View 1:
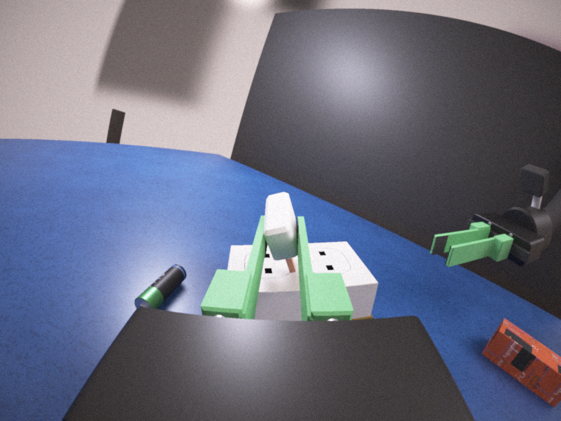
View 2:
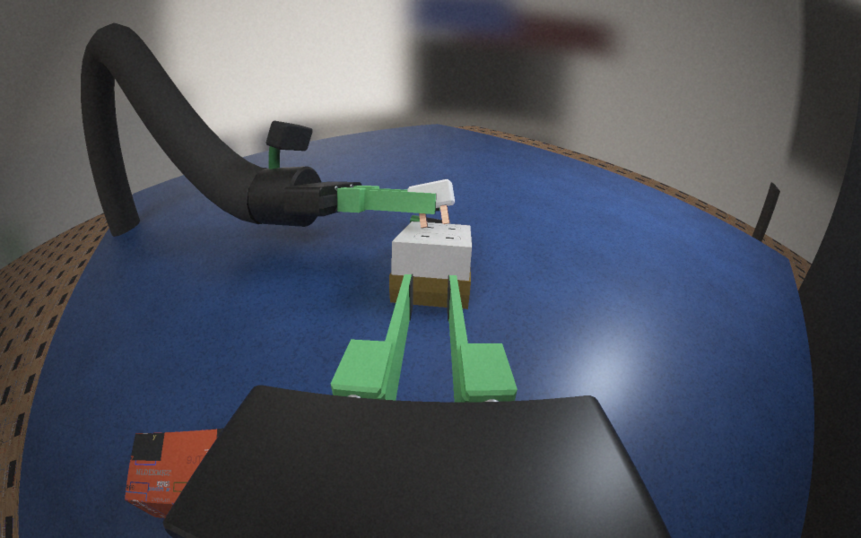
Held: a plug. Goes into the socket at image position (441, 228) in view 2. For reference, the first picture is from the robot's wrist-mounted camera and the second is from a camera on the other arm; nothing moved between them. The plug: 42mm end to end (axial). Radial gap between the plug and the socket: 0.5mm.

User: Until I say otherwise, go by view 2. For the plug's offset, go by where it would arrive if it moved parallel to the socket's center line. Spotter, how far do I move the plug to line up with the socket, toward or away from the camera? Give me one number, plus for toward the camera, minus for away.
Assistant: -17 mm
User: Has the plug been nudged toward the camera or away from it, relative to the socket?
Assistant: Toward it
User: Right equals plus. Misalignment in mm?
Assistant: -6 mm
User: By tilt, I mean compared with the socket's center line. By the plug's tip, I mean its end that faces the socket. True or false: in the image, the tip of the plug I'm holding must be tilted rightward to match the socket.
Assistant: False
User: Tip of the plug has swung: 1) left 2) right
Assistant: 2
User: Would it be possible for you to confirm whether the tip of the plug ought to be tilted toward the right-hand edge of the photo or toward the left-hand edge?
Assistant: It ought to be tilted toward the left-hand edge.
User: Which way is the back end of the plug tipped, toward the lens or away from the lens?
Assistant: Away from the lens
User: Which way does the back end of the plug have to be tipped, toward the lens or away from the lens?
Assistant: Toward the lens
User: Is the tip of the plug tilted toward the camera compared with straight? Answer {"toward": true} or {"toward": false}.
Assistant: {"toward": true}
